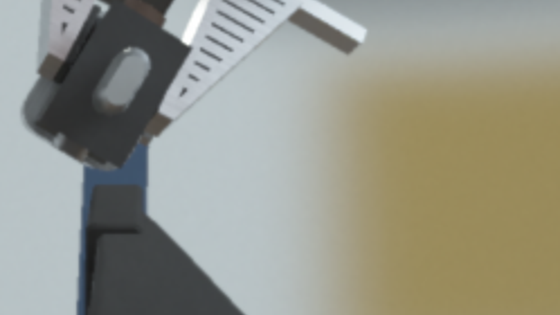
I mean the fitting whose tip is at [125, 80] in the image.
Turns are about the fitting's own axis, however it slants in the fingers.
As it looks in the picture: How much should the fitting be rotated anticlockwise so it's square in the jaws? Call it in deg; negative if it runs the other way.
3
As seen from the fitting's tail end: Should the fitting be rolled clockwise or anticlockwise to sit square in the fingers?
Clockwise
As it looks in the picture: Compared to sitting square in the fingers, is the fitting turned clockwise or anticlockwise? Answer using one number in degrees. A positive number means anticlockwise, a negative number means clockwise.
-3
